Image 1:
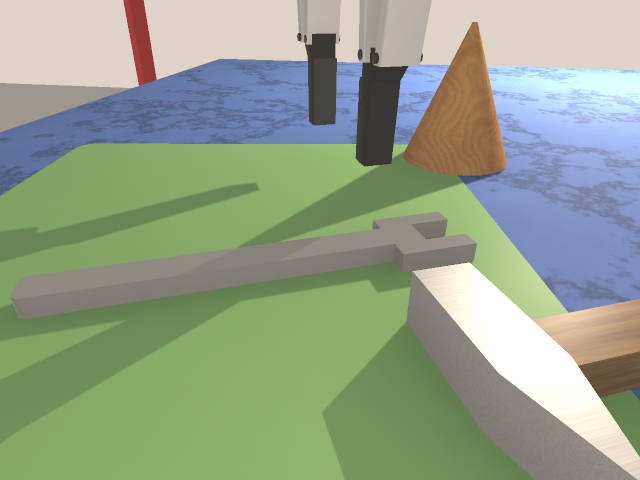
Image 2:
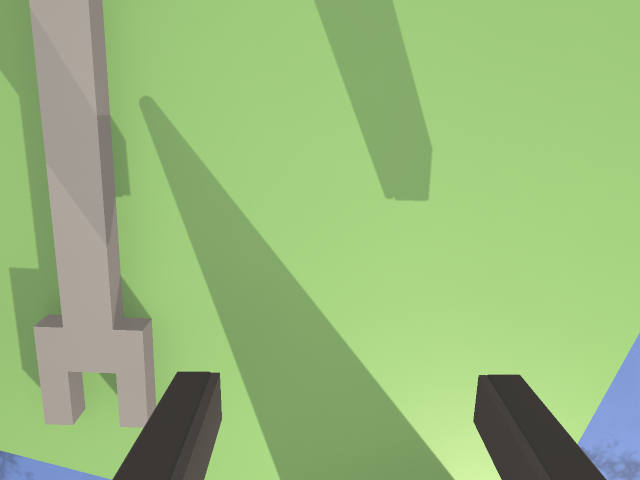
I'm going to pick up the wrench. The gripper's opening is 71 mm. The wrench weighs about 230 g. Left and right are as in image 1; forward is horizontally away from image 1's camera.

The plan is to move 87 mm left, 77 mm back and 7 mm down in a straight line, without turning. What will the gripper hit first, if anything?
Nothing
